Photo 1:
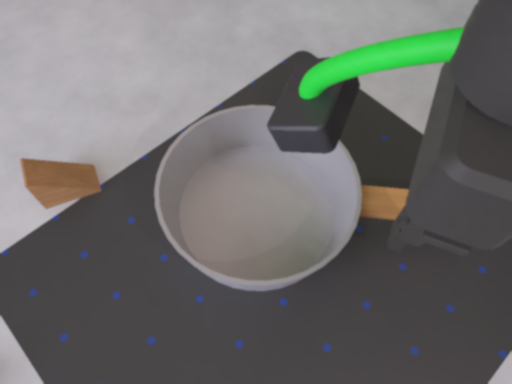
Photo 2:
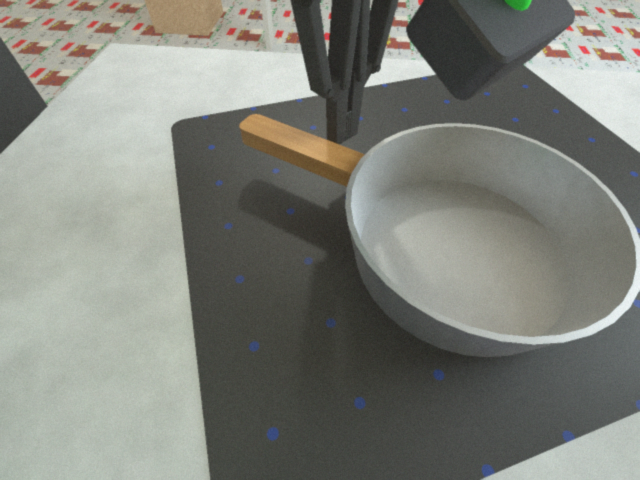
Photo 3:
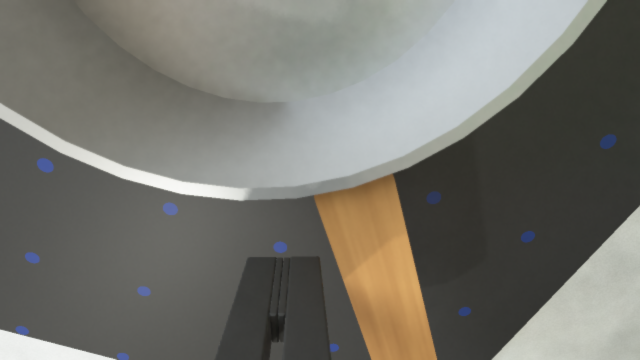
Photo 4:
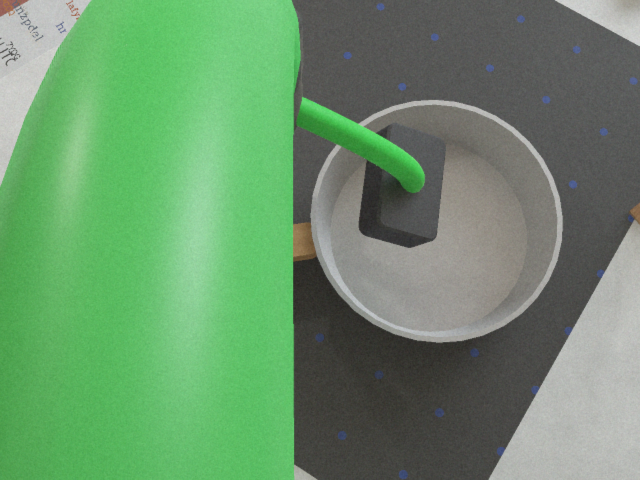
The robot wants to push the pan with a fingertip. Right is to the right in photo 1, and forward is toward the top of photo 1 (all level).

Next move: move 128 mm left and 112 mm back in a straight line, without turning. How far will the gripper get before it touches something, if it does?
All the way
